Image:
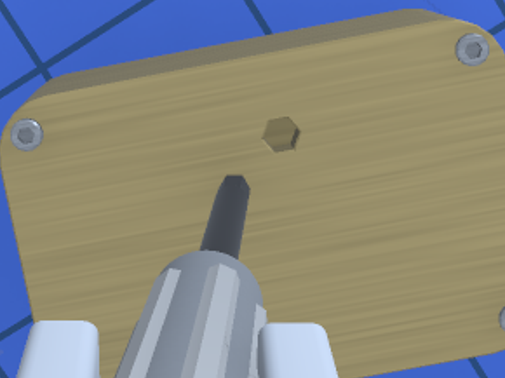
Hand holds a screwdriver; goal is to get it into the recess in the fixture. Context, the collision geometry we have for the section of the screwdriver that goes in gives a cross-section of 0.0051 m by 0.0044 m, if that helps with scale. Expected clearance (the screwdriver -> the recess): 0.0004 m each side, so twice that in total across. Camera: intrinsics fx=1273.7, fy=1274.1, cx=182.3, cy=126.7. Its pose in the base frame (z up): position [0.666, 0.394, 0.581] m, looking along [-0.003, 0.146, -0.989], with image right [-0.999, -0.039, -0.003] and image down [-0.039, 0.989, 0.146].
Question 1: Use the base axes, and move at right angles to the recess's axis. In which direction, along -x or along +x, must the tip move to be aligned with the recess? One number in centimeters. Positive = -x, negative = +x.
0.72

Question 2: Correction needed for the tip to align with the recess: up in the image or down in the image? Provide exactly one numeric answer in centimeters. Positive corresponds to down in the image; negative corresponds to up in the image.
-0.83

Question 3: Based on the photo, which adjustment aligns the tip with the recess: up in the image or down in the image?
up

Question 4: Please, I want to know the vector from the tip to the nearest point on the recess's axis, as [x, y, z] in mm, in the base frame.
[-7.2, -8.5, 0.0]

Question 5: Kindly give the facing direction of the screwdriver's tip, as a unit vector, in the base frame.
[-0.09, -0.02, -1.00]

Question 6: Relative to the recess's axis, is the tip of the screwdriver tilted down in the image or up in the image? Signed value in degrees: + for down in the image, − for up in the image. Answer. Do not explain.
-1

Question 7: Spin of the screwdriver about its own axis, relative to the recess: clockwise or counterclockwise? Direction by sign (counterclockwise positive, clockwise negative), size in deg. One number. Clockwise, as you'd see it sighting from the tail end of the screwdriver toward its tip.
-12

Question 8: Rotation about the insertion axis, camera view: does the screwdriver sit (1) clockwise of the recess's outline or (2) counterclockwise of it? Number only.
1

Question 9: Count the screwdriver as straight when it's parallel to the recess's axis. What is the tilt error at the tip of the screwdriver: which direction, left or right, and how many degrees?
Right, 5°

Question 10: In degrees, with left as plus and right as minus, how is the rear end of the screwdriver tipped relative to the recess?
+5°
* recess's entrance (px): [281, 135]
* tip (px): [234, 188]
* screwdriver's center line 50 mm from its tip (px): [214, 272]
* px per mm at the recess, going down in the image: 6.2
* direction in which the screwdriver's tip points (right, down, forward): [0.09, -0.16, 0.98]

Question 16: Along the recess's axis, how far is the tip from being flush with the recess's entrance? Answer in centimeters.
Unclear from nearly end-on: about 0.00 to 0.60 cm. A side view would settle it.
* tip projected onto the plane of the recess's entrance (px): [234, 186]
